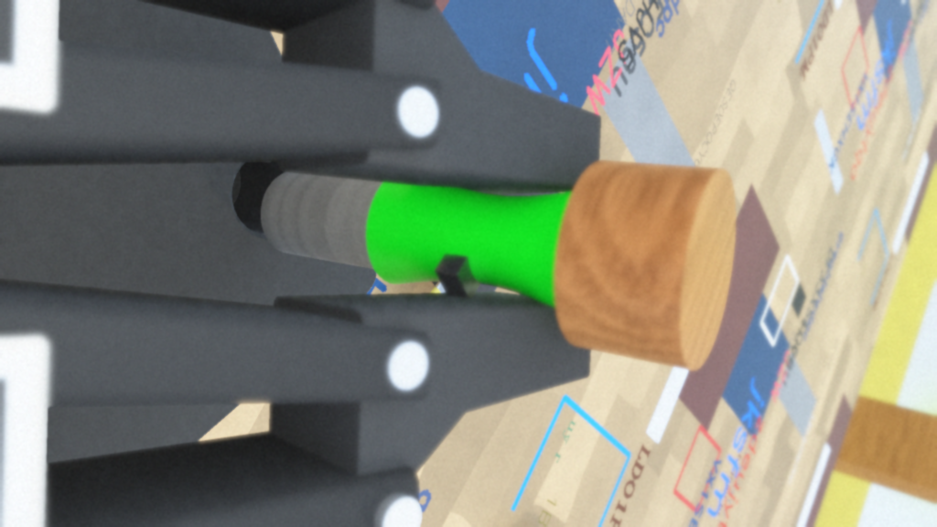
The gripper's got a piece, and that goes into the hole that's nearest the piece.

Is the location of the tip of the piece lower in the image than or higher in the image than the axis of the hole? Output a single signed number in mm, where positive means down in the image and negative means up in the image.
2.2

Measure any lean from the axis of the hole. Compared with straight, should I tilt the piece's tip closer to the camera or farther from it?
Farther from the camera.
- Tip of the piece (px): [291, 211]
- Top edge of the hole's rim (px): [280, 153]
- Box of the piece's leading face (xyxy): [260, 172, 318, 250]
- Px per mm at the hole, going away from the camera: 5.5
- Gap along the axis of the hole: 5.9 mm
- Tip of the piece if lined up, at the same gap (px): [293, 197]
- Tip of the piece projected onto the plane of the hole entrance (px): [270, 207]
